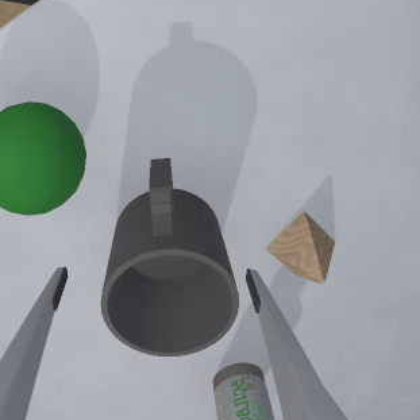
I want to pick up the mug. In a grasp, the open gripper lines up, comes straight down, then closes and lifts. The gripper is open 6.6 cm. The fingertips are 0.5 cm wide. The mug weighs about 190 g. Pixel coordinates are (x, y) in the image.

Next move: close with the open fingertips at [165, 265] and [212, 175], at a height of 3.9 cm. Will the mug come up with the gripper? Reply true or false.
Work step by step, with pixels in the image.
Way in: clear.
The fingers overlap it by 4.2 cm from their tips.
Width at the pads: 0.2 cm
Once gripped, the pads press on it head-on.
Weight: about 190 g
Center of mass: [167, 255], 3.1 cm horizontally from the middle of where it's gripped
The pads can hold that.
Answer: true
